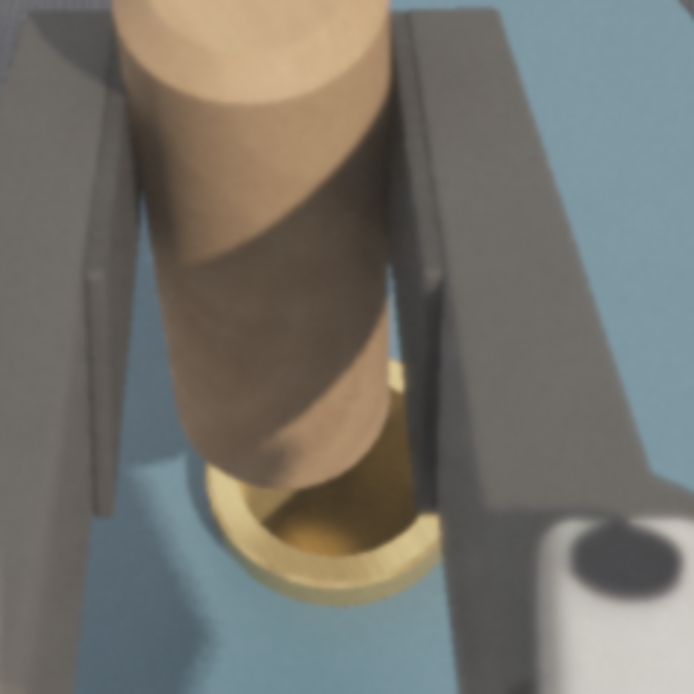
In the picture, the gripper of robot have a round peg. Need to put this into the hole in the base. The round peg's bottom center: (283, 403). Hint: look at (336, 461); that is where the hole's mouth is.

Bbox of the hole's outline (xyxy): [236, 372, 438, 556]
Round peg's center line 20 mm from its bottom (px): (272, 265)
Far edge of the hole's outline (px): (330, 371)
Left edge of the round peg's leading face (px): (204, 407)
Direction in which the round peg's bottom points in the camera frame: [0.04, 0.59, 0.80]
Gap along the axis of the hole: 16.8 mm
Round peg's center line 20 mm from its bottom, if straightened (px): (272, 265)
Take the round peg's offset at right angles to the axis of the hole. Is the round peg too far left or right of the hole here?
left
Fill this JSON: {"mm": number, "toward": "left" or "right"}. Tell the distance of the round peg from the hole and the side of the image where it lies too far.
{"mm": 3.8, "toward": "left"}
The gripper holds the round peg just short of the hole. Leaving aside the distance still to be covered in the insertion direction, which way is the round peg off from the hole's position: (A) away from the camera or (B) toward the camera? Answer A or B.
B
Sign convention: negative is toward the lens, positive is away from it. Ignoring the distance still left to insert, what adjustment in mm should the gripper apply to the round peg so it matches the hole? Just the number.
3.2
